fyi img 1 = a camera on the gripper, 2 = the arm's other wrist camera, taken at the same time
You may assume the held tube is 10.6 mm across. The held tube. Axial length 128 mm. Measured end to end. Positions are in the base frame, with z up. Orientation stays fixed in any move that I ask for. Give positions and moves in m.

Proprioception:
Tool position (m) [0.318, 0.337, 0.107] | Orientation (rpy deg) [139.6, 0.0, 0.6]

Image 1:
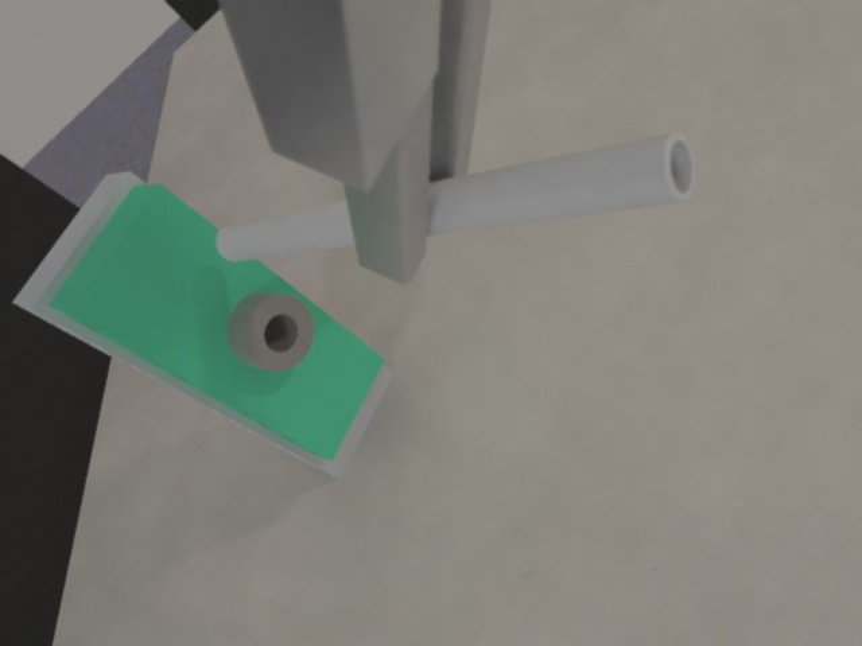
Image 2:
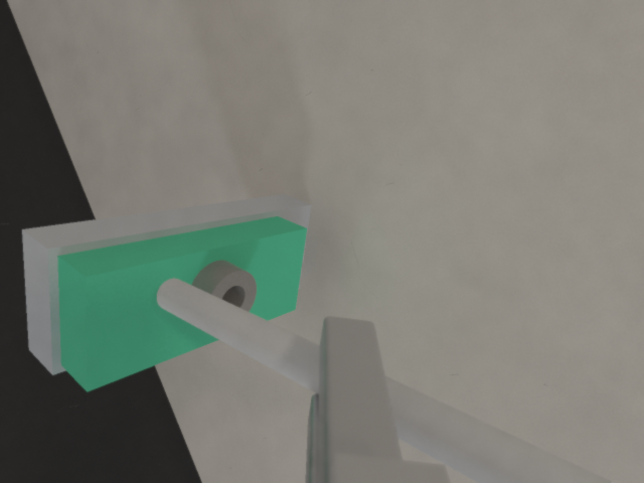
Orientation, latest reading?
[139.6, 0.0, 0.6]

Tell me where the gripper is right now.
[0.318, 0.337, 0.107]
